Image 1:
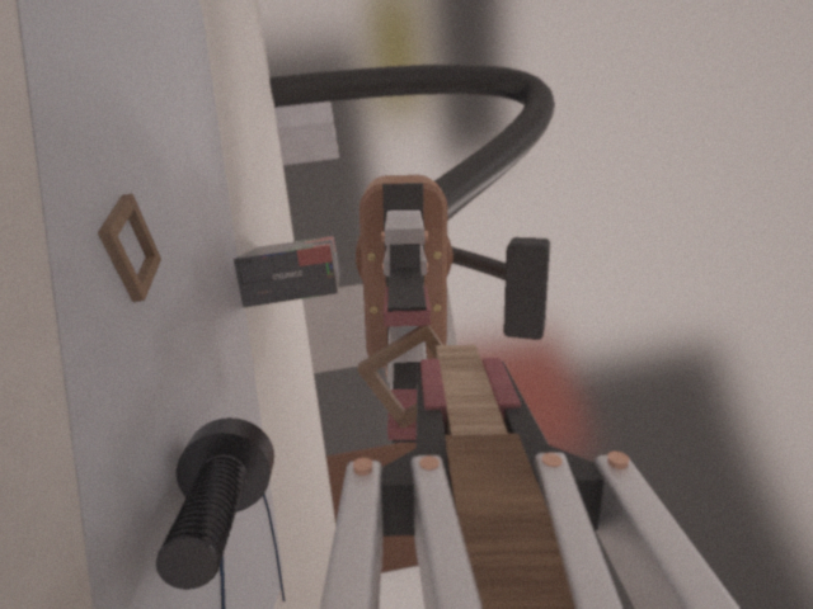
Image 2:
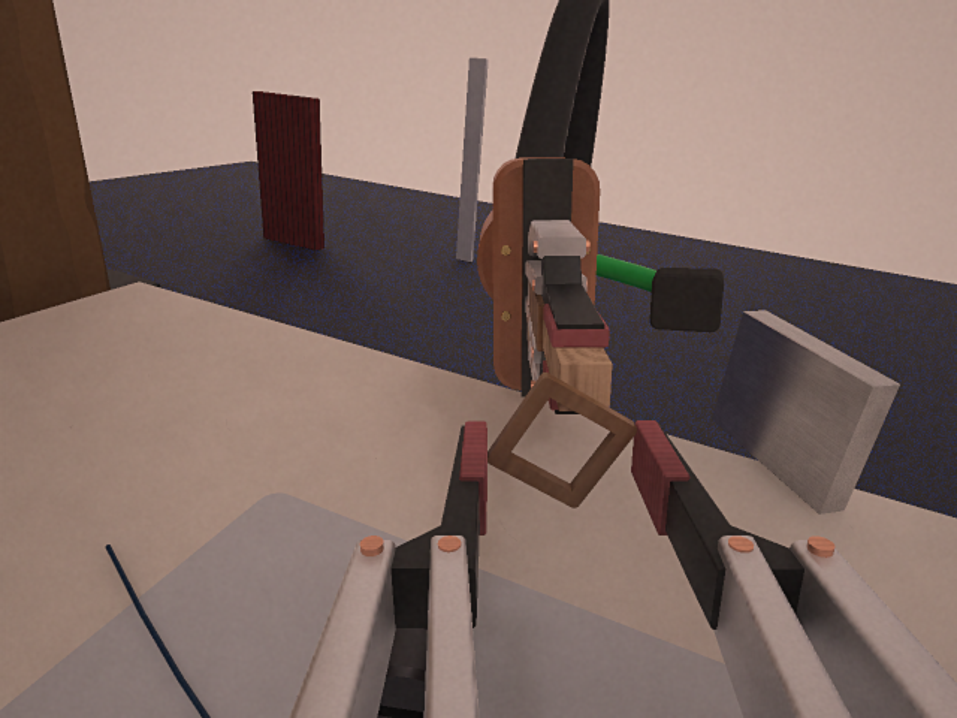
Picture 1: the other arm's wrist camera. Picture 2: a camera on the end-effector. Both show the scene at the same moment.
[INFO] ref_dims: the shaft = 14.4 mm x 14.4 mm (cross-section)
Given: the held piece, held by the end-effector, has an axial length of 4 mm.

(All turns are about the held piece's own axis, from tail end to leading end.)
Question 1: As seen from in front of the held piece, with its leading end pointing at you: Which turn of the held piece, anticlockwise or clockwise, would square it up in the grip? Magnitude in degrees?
Clockwise, 32 deg
